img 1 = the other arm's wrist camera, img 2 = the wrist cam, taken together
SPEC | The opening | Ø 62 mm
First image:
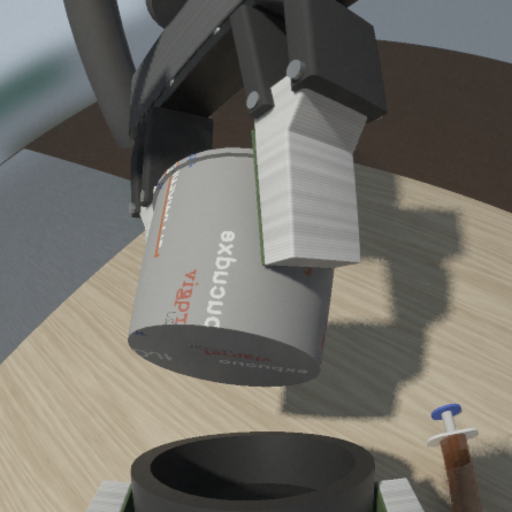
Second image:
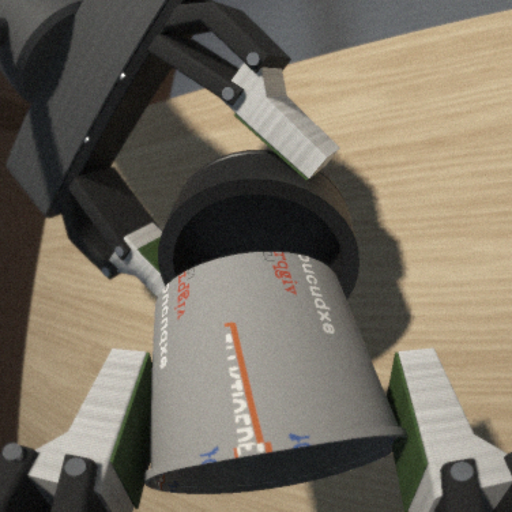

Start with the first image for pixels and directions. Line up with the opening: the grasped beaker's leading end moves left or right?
Right
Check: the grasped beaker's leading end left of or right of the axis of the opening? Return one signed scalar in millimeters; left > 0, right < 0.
+7.5
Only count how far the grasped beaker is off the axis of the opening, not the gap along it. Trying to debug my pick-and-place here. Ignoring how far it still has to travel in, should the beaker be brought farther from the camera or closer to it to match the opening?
Farther
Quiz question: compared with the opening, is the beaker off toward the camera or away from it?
Toward it
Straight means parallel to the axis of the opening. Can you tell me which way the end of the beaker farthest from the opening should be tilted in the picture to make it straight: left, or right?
Left
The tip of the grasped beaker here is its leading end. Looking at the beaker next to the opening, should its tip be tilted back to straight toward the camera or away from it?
Its tip should be tilted back away from the camera.
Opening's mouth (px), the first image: (252, 459)
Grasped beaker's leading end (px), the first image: (222, 362)
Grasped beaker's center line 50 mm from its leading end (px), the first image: (247, 219)
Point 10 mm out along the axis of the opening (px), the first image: (251, 428)
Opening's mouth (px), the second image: (257, 269)
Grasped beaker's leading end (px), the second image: (248, 306)
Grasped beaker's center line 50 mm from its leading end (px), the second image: (279, 473)
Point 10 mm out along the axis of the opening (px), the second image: (256, 287)
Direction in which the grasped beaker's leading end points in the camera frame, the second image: [-0.17, -0.64, 0.75]
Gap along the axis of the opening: 30.8 mm
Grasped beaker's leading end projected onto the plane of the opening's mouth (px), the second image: (254, 248)
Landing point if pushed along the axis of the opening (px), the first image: (227, 466)
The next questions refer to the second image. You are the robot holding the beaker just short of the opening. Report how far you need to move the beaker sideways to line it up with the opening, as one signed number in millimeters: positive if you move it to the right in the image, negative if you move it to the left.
+1.8 mm
